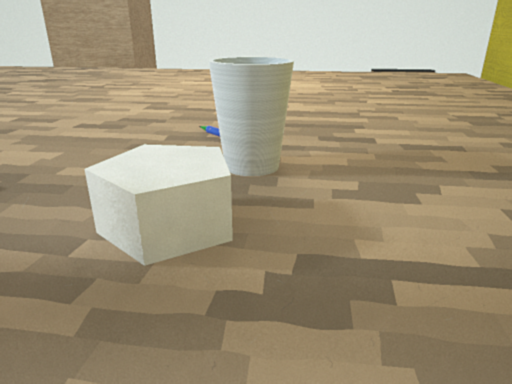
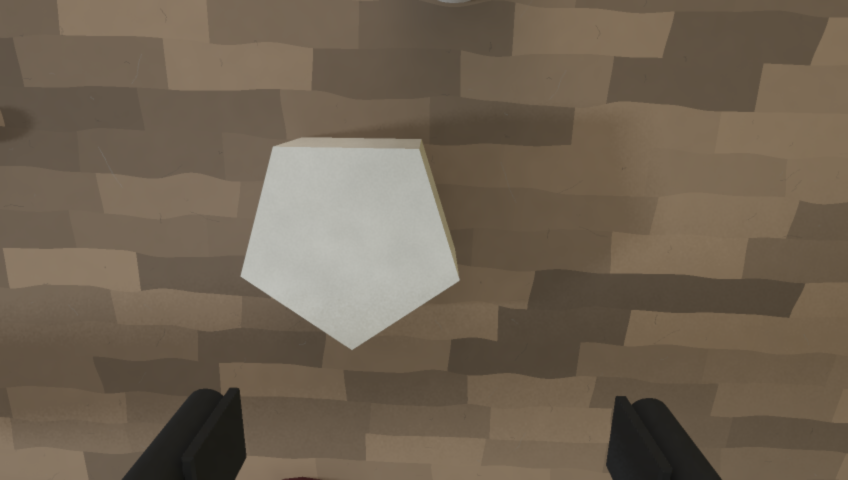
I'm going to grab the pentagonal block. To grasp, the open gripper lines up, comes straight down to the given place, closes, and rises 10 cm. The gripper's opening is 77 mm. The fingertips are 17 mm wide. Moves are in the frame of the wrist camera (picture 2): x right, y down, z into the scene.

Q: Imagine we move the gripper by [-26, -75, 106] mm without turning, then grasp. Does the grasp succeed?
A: Yes

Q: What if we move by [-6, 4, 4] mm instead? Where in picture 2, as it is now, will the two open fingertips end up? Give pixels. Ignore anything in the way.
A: [221, 433] and [573, 440]

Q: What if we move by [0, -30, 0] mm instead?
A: [244, 279] and [609, 286]

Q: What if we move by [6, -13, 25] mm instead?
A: [301, 337] and [596, 343]

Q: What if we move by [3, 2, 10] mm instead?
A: [274, 413] and [607, 420]
